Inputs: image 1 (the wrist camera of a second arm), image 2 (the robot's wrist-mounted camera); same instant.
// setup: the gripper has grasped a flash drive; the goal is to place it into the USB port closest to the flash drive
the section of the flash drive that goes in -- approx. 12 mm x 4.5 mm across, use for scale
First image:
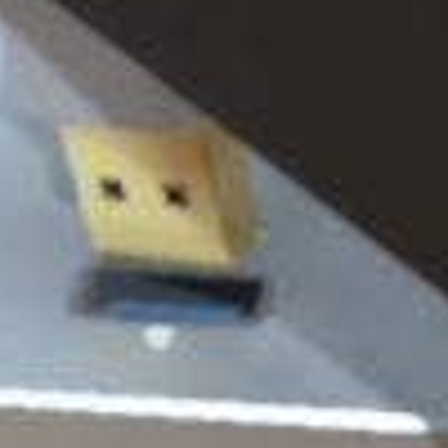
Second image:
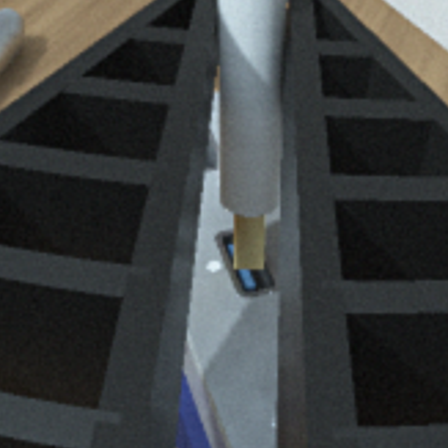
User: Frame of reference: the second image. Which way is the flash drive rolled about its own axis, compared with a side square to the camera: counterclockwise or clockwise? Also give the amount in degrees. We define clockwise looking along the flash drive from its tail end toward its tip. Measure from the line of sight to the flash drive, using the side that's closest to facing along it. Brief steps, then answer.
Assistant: Across its tip, its midline runs from [235, 245] to [264, 246]
Square to the camera, that would run from [235, 246] to [264, 246]
So it's rolled about 1° clockwise
=> clockwise, 1 deg
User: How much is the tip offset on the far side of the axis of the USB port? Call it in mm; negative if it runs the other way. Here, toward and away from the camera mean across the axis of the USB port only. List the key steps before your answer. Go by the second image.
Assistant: The second image: tip at [250, 246], USB port at [247, 260]
The first image: tip at [179, 243], USB port at [172, 294]
Let g be the gap along the axis, d the offset away from the second image's camera, and s the offset to the right in the second image
s ≈ 0.3 mm
In the second image it looks 2.4 mm out along the axis: 0.64 g + 0.77 d = 2.4
In the first image it looks 0.7 mm across the axis (right is positive): -0.83 d + 0.56 s = 0.7
Solving: g = 4.5 mm, d = -0.6 mm
=> -0.6
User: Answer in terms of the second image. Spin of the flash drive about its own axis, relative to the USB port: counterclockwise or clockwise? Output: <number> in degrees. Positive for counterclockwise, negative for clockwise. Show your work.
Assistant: Across its tip, its midline runs from [235, 245] to [264, 246]
Matched to the USB port, that would run from [236, 248] to [263, 243]
So it's rolled about 20° clockwise
=> -20
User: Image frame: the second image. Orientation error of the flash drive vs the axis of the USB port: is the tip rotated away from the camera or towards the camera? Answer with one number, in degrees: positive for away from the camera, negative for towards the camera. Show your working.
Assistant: If it were straight, the flash drive would be seen about 41° from end-on
It's seen about 51° from end-on
Its tail end leans 51 - 41 = 10° away from the camera, so its tip points towards the camera
=> -10
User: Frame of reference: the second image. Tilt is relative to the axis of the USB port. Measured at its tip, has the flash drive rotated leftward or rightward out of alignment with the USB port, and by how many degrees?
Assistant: Rightward, 3°
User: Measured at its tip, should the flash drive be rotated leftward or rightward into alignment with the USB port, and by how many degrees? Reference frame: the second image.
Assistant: Leftward, 3°
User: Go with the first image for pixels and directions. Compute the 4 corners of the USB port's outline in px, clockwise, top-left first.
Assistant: [93, 269], [266, 279], [254, 321], [78, 311]
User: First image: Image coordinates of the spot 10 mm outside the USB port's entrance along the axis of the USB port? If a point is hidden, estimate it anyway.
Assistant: [164, 178]
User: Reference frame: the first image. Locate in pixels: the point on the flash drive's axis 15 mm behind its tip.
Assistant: [128, 61]
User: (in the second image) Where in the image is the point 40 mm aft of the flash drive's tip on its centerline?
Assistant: [253, 8]
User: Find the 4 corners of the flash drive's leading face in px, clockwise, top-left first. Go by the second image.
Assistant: [237, 223], [265, 224], [264, 270], [233, 269]
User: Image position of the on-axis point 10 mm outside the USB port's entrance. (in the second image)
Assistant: [250, 220]
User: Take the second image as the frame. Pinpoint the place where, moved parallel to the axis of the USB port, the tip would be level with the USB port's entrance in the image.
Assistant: [248, 264]
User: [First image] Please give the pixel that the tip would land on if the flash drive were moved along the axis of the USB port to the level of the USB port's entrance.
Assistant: [183, 295]
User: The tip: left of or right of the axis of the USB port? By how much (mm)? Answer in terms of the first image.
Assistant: right, 0.7 mm
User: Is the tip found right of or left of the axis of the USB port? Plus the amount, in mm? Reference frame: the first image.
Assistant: right, 0.7 mm
